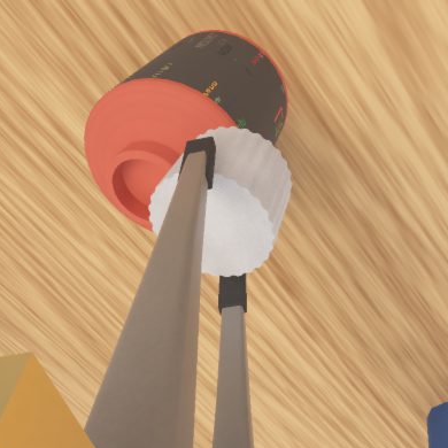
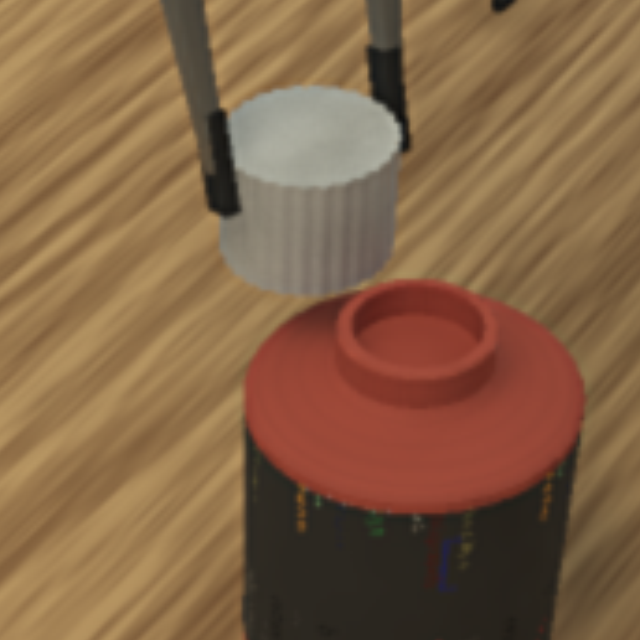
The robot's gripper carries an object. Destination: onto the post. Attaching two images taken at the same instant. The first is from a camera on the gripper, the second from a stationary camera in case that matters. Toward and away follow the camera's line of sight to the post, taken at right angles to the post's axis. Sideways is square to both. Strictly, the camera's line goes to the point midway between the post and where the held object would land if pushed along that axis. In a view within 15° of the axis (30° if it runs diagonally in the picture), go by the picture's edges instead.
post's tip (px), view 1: (146, 191)
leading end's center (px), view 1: (236, 177)
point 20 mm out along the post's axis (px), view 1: (123, 219)
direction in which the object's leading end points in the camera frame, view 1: [0.28, -0.53, 0.80]
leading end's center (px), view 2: (306, 243)
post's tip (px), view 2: (417, 325)
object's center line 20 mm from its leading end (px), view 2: (308, 175)
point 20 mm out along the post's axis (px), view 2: (422, 256)
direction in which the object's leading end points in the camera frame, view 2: [0.07, 0.67, 0.74]
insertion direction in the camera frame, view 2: [0.07, 0.67, 0.74]
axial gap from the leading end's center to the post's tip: 0 mm
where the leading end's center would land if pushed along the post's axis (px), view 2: (306, 243)
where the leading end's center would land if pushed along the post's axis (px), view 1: (236, 177)
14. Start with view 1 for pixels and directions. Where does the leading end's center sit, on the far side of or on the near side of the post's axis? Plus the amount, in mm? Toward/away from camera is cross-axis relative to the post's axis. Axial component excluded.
33 mm to the near side
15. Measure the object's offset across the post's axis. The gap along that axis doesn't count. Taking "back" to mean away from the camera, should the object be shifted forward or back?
back
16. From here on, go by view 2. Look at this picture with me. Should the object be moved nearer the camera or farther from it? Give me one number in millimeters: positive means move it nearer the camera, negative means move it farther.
+32 mm
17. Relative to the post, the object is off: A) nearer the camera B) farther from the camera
B
